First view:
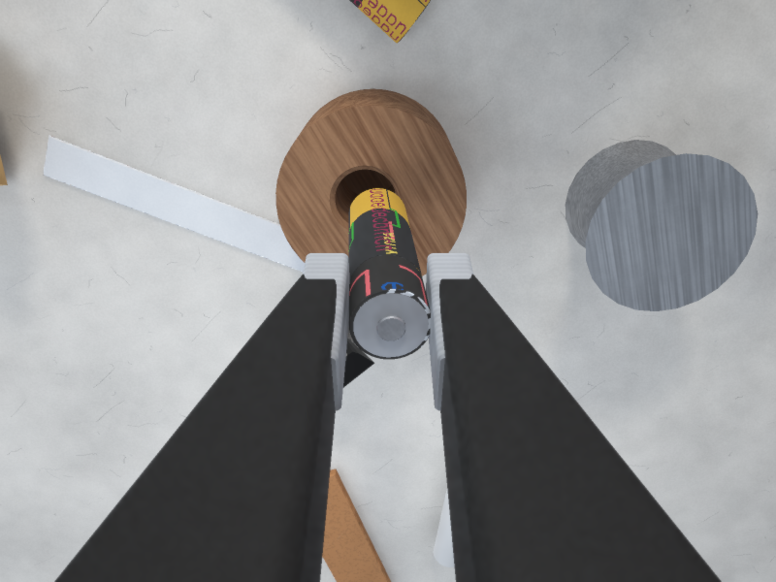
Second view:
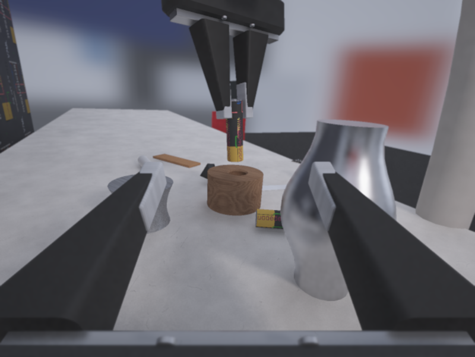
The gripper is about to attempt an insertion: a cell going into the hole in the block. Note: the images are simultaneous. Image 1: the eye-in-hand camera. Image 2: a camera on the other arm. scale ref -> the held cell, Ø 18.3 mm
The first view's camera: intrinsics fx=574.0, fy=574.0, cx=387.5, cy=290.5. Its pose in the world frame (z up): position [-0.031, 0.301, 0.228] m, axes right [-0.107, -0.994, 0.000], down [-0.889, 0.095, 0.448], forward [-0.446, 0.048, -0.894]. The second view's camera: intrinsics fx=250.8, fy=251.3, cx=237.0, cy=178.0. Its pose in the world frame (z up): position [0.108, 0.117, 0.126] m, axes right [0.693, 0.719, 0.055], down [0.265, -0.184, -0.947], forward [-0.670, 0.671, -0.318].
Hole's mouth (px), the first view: (365, 201)
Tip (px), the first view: (377, 215)
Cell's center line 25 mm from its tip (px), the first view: (381, 248)
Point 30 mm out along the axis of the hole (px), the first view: (361, 232)
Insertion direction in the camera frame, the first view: [0.00, -0.45, 0.89]
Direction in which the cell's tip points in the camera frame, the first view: [-0.06, -0.49, 0.87]
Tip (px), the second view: (235, 160)
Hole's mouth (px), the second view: (237, 172)
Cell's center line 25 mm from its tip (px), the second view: (234, 138)
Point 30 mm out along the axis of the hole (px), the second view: (239, 146)
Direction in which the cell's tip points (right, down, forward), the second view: [0.02, 0.95, 0.32]
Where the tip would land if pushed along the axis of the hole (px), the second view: (234, 172)
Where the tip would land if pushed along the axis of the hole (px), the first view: (378, 201)
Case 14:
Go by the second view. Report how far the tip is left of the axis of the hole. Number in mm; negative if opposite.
3.4
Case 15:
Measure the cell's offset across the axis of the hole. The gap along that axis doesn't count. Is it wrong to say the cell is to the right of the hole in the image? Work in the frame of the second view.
Yes
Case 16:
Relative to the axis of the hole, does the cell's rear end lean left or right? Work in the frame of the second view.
Left
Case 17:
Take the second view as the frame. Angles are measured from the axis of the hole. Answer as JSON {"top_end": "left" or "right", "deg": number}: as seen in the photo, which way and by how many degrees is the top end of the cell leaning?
{"top_end": "left", "deg": 4.3}
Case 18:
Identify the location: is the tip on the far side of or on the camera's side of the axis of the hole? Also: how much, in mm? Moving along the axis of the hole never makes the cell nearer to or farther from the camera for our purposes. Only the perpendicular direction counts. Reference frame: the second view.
2.6 mm to the camera's side
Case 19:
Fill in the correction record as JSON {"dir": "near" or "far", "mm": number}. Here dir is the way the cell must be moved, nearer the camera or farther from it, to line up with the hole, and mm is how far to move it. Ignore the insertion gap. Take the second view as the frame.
{"dir": "far", "mm": 2.6}
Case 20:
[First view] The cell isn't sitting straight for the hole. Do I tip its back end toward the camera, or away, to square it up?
Toward
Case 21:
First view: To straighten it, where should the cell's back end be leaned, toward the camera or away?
It should be leaned toward the camera.
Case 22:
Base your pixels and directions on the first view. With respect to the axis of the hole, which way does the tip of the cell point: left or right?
Left
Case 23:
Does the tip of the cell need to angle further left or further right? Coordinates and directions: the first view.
Further right
